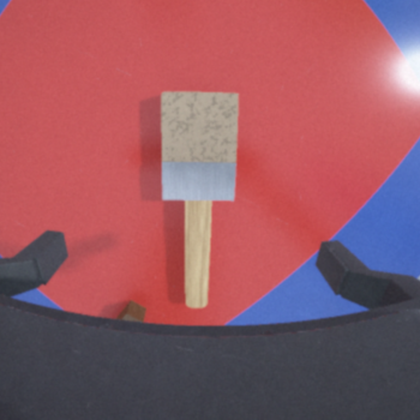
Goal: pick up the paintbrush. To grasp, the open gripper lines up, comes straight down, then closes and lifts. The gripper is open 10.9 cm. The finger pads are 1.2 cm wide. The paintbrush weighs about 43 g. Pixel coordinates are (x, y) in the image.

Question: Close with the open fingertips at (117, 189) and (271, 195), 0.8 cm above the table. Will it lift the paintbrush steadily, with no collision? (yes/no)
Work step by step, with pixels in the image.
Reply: Way in: clear.
The fingers overlap it by 0.5 cm from their tips.
Width at the pads: 4.7 cm
Once gripped, the pads press on it head-on.
Weight: about 43 g
Center of mass: (198, 192), 0.0 cm horizontally from the middle of where it's gripped
The pads can hold that.
Answer: yes
